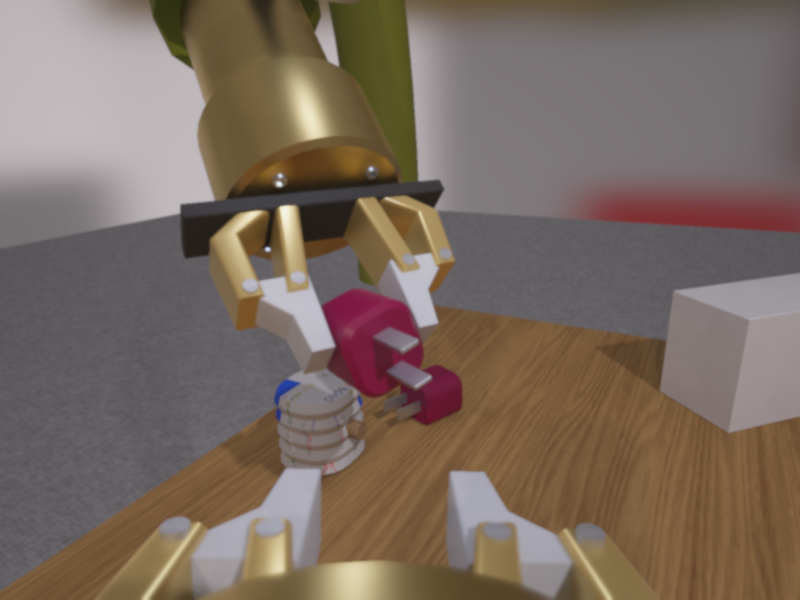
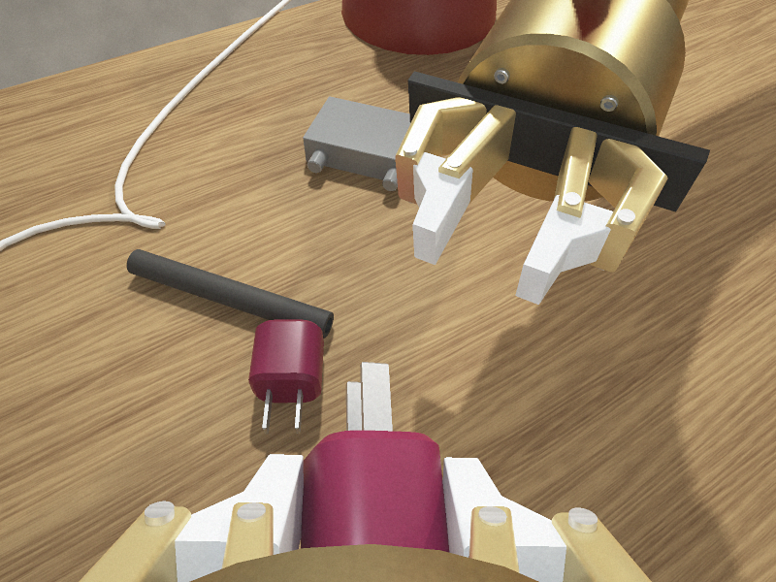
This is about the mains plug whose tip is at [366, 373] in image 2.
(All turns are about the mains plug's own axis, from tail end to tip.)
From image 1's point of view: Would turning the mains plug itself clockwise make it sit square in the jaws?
yes
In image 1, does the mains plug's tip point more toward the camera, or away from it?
toward
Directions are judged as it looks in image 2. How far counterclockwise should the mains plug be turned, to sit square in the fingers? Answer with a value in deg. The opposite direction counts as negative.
17
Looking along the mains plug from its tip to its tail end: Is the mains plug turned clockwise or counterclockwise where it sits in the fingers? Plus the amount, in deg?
17° counterclockwise
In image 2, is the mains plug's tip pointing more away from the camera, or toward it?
away
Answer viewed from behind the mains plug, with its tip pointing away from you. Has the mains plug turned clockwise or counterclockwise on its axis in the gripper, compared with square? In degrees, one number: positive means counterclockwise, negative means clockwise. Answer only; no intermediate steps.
-17
